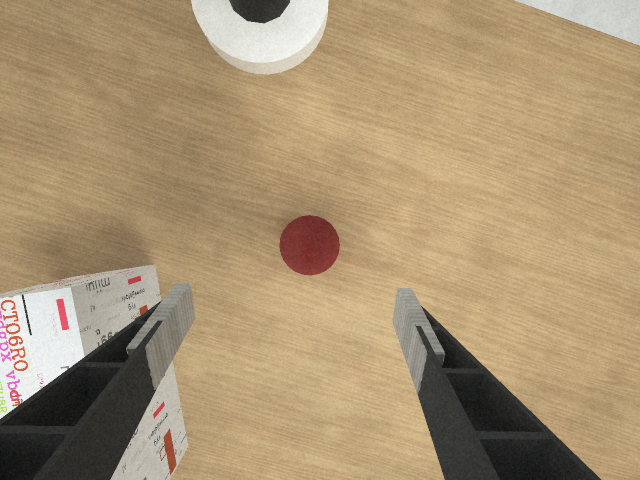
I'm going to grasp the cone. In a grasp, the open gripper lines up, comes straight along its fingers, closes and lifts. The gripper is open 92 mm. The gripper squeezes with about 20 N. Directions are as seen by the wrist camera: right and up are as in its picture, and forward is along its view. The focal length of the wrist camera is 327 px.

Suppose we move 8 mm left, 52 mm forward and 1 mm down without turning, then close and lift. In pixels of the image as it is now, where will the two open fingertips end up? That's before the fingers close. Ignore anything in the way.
[213, 286] and [362, 289]

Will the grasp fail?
Yes.

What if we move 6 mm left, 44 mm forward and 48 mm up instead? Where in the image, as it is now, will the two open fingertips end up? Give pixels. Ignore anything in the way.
[211, 206] and [366, 210]

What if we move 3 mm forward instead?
[196, 299] and [393, 304]

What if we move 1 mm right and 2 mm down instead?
[196, 304] and [396, 308]

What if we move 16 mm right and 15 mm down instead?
[228, 334] and [428, 338]

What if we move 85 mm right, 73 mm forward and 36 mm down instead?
[360, 333] and [494, 336]
